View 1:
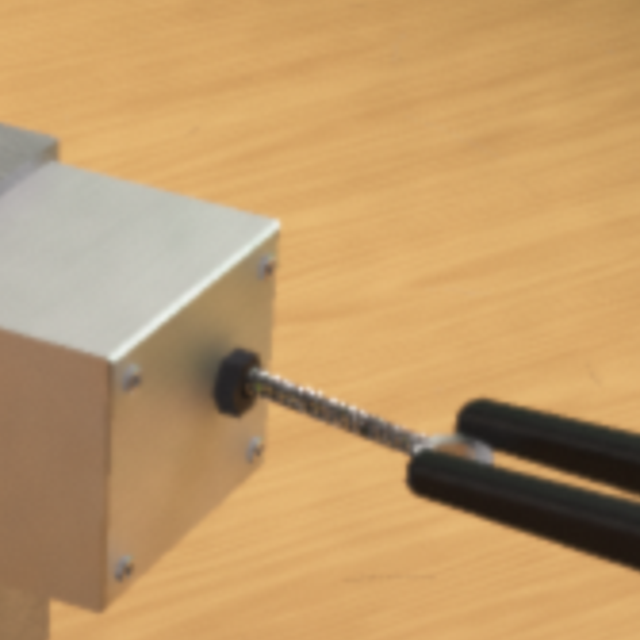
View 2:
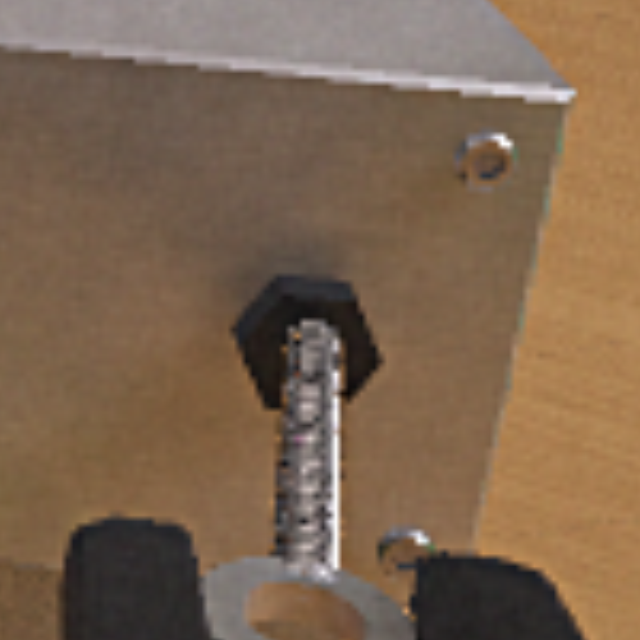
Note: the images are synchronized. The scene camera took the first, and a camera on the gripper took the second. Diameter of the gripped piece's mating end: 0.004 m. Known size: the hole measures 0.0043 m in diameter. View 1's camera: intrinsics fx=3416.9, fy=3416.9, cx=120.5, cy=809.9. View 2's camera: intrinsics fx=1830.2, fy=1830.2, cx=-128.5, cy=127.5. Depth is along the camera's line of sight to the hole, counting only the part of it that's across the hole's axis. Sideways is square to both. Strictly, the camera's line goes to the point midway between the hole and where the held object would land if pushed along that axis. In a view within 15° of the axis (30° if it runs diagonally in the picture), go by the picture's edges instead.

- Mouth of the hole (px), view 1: (248, 386)
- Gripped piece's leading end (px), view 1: (251, 380)
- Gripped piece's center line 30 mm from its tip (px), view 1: (411, 443)
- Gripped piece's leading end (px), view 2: (314, 345)
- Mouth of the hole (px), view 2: (310, 355)
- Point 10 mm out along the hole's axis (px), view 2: (333, 421)
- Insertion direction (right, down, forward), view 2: [0.07, -0.32, 0.94]
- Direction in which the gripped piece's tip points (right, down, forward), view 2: [0.24, -0.30, 0.92]
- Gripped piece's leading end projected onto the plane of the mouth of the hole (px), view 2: (313, 342)
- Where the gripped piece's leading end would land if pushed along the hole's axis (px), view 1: (248, 379)
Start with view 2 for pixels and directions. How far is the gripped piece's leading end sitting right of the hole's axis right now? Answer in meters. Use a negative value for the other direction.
0.000
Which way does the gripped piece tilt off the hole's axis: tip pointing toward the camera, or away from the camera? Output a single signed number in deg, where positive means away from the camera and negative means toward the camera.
4
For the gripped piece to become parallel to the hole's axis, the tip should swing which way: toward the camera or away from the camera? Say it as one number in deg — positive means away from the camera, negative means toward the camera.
-4
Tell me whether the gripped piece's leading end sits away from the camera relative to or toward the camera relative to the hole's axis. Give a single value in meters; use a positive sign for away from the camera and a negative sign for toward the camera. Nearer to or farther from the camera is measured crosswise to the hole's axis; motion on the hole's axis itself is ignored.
-0.001
